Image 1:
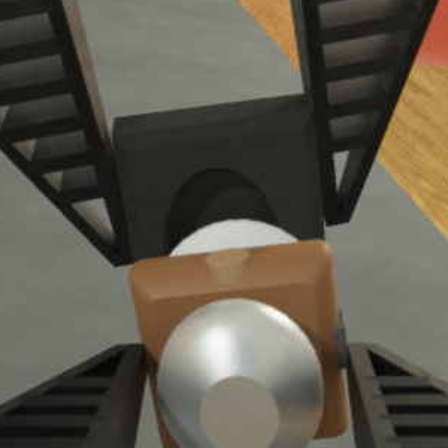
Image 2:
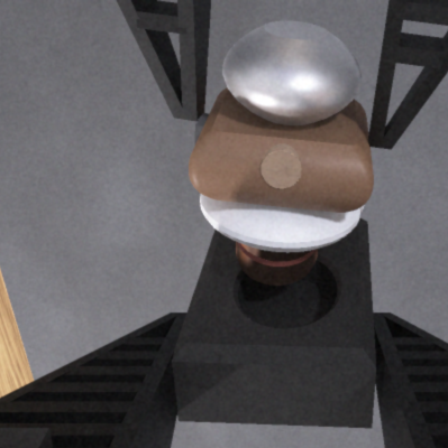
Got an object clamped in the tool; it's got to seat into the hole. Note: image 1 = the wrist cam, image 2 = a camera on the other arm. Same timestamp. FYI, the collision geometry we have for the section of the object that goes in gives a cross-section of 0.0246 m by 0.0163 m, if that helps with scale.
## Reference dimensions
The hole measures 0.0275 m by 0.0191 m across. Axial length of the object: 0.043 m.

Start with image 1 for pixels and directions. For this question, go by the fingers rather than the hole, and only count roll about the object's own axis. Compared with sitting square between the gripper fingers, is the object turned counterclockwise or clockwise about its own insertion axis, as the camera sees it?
Counterclockwise
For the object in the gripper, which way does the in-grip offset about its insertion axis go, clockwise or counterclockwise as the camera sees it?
counterclockwise
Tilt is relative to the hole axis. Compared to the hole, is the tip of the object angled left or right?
Right.
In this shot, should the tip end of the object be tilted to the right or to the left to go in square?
It should be tilted to the left.
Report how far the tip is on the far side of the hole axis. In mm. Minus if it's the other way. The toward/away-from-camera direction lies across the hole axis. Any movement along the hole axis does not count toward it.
8.2
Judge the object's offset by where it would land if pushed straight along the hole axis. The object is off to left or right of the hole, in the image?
Right
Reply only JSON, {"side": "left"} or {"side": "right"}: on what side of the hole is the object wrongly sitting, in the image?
{"side": "right"}
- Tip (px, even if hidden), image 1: (245, 291)
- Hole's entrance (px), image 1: (223, 247)
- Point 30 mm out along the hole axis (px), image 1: (235, 317)
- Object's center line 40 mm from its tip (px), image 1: (240, 405)
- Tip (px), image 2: (276, 254)
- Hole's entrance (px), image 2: (287, 284)
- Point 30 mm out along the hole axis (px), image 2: (285, 134)
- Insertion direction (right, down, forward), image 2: [0.01, 0.84, 0.55]
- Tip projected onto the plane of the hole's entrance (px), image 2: (276, 263)
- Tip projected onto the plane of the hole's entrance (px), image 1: (244, 287)
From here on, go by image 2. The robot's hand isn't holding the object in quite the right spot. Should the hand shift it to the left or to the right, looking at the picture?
It should shift it to the right.
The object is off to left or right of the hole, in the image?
Left
